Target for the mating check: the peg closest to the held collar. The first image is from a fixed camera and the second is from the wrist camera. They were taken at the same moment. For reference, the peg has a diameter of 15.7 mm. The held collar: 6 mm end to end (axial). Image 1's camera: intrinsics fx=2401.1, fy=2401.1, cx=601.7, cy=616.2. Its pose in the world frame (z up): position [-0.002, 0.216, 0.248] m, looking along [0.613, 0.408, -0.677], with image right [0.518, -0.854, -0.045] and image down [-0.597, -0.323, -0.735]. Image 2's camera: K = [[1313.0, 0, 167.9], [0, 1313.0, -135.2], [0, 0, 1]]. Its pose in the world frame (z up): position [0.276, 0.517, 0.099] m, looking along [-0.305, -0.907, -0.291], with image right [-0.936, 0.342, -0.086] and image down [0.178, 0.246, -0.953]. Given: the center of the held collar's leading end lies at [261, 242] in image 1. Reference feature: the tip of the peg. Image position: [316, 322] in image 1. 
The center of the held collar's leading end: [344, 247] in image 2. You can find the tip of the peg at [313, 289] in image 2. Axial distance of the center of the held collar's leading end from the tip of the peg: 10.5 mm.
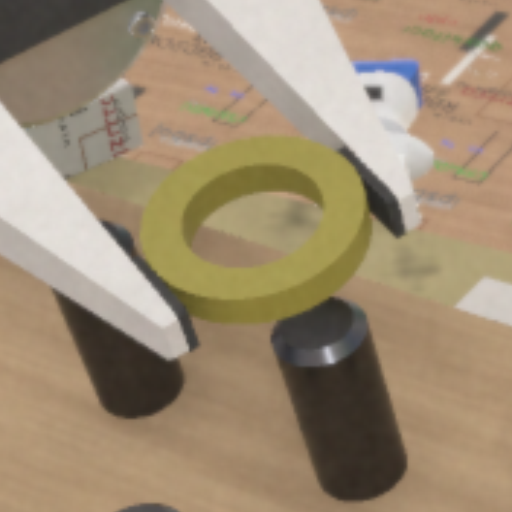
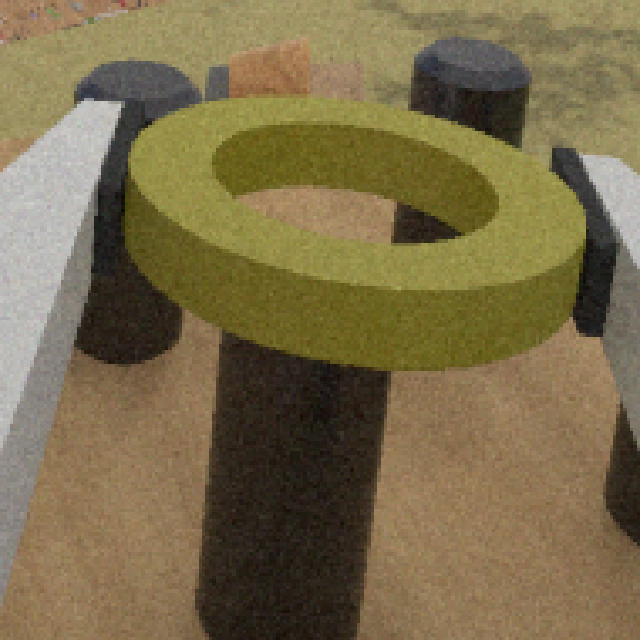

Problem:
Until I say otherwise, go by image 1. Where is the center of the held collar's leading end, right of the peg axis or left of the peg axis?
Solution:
Left

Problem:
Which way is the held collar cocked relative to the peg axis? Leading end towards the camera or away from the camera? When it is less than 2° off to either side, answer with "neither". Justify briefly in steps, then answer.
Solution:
If it were straight, the held collar would be seen about 50° from end-on
It's seen about 47° from end-on
Its back end leans 50 - 47 = 3° towards the camera, so its leading end points away from the camera
=> Away

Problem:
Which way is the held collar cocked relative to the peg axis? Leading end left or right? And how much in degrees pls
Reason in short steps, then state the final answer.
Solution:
Leading end at [261, 242]
10 mm back along its center line: [246, 196]
If it were straight, that would be at [245, 194]
The difference has a component of 0.6 px right
At about 6.53 px/mm, that's 0.6 / 6.53 = 0.1 mm
Its back end leans asin(0.1 / 10) = 1° that way, so its leading end points left
=> Left, 1°

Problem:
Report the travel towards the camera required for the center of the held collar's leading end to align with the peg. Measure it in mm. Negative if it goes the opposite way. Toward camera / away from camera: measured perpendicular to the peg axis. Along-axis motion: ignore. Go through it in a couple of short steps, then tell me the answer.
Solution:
Image 1: leading end at [261, 242], peg at [316, 322]
Image 2: leading end at [344, 247], peg at [313, 289]
Let g be the gap along the axis, d the offset away from image 1's camera, and s the offset to the right in image 1
s ≈ -4.5 mm
In image 1 it looks 14.4 mm out along the axis: 0.74 g + 0.67 d + 0.01 s = 14.4
In image 2 it looks 3.5 mm out along the axis: 0.86 g - 0.5 d + 0.12 s = 3.5
Solving: g = 10.5 mm, d = 10.0 mm
=> 10.0
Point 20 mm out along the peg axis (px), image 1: [287, 228]
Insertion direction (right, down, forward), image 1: [0.13, 0.62, 0.77]
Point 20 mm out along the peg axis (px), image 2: [336, 81]
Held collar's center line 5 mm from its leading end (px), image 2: [351, 188]
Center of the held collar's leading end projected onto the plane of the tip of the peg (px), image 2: [330, 363]
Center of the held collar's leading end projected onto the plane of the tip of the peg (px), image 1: [277, 291]

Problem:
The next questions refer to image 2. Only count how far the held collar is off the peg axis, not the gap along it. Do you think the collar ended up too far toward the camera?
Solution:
Yes

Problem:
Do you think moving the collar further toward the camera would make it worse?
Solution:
Yes
